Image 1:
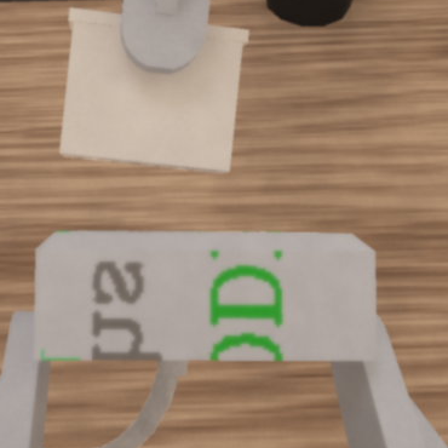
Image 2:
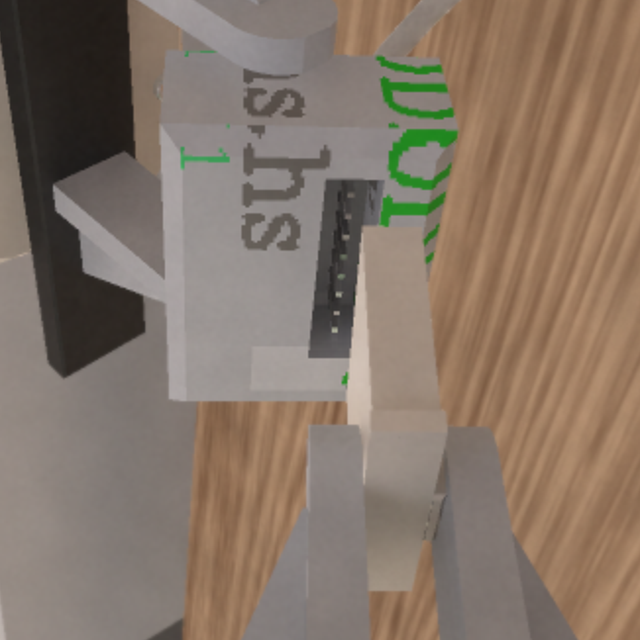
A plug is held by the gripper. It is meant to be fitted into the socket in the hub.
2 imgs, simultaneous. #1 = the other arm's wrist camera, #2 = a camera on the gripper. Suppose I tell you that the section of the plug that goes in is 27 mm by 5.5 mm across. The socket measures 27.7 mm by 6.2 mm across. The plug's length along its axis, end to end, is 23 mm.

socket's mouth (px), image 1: [173, 231]
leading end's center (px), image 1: [143, 164]
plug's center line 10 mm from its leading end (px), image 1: [150, 103]
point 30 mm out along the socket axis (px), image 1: [174, 43]
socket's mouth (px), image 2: [343, 275]
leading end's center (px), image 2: [380, 315]
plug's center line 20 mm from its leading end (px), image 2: [391, 490]
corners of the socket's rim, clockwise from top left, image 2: [325, 178], [384, 179], [358, 358], [307, 358]
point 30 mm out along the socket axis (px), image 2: [369, 502]
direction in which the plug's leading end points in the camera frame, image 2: [0.00, -0.74, 0.67]
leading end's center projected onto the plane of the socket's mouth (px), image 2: [370, 245]
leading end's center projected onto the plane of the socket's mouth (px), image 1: [143, 231]
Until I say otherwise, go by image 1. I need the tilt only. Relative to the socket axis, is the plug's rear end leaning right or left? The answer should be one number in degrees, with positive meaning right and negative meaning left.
6
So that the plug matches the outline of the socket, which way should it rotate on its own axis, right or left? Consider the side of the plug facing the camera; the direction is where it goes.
left
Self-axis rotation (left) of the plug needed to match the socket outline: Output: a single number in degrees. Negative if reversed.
2
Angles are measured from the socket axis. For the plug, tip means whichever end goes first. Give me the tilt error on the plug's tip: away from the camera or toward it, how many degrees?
Away from the camera, 2°
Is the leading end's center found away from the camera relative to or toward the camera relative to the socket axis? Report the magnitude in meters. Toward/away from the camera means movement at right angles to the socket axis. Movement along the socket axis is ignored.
away, 0.002 m
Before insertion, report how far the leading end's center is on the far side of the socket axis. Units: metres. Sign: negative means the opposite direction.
0.002
